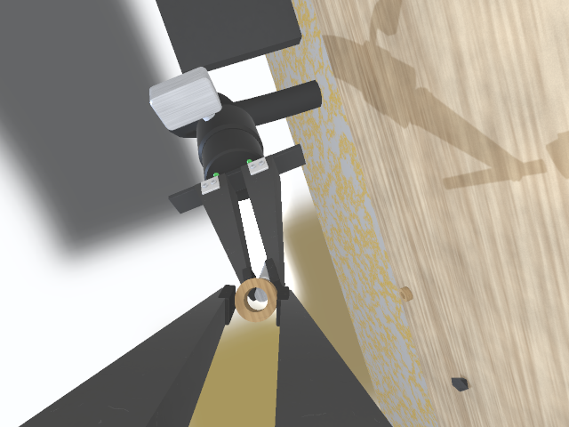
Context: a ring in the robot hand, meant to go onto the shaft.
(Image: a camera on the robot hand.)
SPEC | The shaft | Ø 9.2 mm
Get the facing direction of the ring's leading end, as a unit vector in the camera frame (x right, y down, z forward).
[0.06, 0.19, 0.98]

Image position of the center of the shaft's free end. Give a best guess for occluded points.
(262, 294)

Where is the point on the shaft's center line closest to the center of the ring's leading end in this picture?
(261, 298)

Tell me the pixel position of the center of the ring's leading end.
(258, 298)

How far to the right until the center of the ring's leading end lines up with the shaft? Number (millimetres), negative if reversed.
2

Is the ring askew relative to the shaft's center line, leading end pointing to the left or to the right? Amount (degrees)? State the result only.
6° right

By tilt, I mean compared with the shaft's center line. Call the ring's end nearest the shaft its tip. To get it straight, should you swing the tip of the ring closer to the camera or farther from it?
closer

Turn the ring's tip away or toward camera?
toward

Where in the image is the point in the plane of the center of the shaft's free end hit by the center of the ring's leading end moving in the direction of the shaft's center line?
(259, 294)

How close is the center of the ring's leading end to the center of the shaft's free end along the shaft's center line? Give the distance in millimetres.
8 mm
